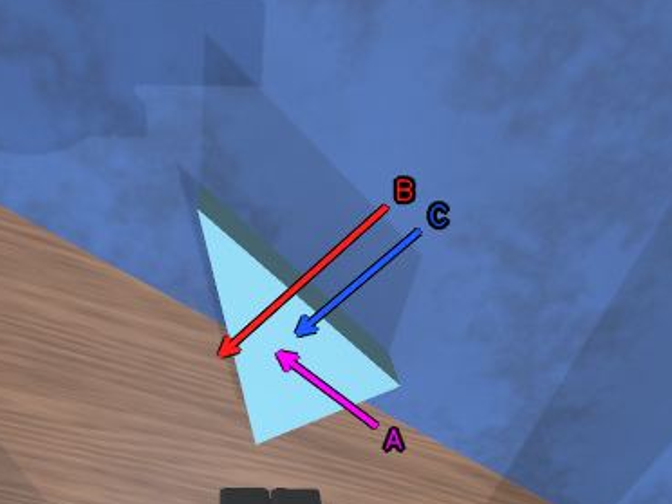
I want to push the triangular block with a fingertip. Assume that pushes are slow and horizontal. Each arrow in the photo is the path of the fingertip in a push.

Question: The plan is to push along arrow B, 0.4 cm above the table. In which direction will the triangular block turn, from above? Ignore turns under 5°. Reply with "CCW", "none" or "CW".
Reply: CCW
